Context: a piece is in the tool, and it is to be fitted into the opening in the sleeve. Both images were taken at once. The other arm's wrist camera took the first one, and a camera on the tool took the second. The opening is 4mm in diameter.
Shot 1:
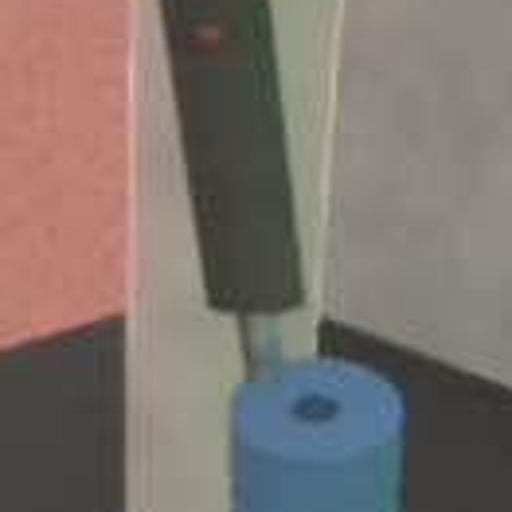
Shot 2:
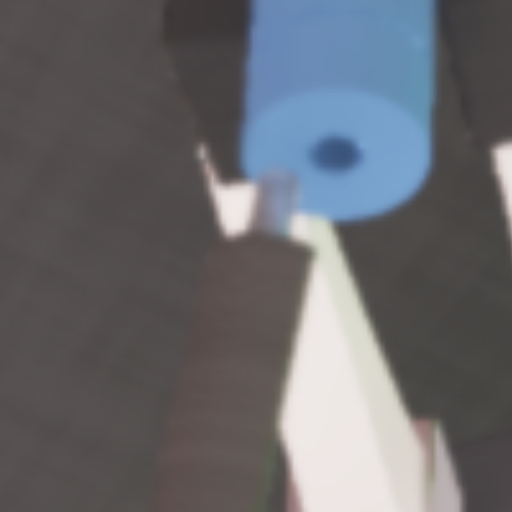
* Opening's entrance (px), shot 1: (315, 407)
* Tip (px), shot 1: (265, 374)
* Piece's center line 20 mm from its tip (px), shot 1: (234, 149)
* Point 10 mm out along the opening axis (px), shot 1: (316, 303)
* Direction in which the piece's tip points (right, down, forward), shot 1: [0.11, 0.75, 0.65]
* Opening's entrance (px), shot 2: (335, 156)
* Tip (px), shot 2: (279, 181)
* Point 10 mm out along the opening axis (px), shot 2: (330, 256)
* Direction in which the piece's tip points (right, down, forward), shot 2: [0.20, -0.84, 0.50]
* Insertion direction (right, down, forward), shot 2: [0.09, -0.86, 0.51]
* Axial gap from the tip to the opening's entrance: 2.6 mm
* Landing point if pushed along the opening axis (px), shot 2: (281, 156)
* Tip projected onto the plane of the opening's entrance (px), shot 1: (266, 400)
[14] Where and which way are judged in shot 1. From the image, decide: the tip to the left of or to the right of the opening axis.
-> Left
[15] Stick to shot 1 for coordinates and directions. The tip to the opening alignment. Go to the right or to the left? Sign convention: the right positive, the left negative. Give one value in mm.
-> +4.1
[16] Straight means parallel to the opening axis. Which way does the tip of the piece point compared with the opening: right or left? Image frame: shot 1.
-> Right
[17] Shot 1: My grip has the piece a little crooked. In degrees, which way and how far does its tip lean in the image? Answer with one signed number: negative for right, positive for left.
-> -6°
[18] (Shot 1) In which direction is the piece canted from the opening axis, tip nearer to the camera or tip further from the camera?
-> Nearer
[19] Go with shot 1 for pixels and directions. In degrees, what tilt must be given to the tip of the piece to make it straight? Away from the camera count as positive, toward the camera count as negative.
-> +2°
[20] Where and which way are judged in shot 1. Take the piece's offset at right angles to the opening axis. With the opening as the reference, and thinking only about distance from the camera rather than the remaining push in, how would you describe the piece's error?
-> Further from the camera than the target
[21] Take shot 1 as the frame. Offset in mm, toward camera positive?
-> -0.9 mm
